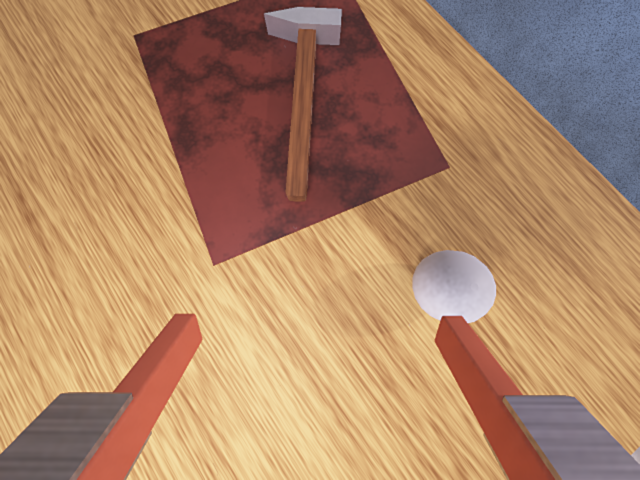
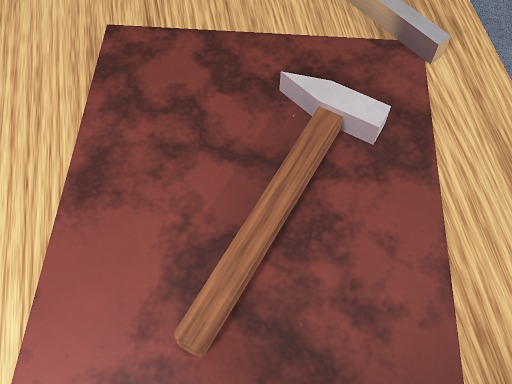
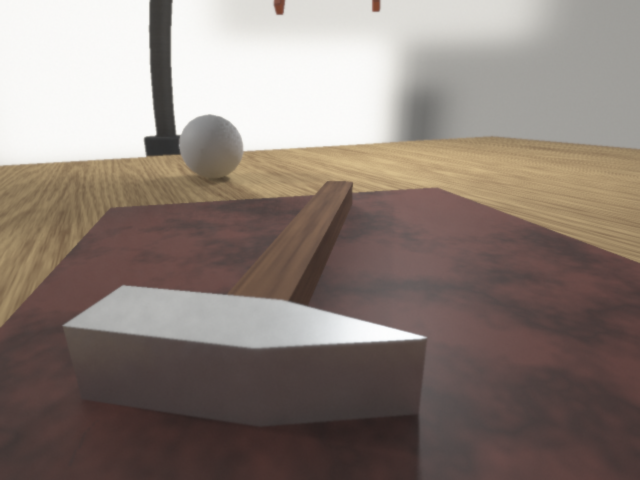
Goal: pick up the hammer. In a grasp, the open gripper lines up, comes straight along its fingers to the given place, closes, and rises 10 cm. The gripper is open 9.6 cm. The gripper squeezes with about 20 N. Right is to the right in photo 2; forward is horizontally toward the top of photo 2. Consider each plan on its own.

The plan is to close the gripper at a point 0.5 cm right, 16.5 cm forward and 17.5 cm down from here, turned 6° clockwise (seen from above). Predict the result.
A finger hits the hammer on the way in.

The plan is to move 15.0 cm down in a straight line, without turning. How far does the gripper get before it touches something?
All the way

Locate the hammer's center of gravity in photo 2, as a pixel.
(331, 120)

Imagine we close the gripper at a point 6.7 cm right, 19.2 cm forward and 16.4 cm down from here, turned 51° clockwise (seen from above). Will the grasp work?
No.

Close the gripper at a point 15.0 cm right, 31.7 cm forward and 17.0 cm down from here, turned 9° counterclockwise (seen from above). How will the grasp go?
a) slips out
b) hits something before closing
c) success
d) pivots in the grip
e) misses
c

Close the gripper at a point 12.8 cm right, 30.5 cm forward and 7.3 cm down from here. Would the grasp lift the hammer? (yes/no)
no

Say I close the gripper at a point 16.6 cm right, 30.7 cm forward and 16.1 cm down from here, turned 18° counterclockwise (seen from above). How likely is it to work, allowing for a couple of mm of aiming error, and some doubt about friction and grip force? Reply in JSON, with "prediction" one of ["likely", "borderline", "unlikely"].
{"prediction": "borderline"}

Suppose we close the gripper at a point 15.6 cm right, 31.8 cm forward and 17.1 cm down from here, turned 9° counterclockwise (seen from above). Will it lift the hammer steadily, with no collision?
Yes.

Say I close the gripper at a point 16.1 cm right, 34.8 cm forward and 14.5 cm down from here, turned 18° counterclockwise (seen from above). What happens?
The fingers miss it, and close on air.

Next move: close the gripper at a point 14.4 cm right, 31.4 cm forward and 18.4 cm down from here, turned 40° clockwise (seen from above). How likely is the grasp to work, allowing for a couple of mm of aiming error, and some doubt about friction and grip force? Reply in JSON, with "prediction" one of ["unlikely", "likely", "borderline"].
{"prediction": "unlikely"}

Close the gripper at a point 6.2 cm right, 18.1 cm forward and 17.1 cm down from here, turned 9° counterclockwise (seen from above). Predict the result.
It swings in the fingers, since they grip too far from its center of mass.

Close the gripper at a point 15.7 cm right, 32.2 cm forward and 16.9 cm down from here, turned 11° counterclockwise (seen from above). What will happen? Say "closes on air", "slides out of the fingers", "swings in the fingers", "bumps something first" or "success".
success

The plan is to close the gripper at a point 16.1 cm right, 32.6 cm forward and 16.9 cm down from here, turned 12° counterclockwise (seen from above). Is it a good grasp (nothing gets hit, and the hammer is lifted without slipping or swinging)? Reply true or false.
true
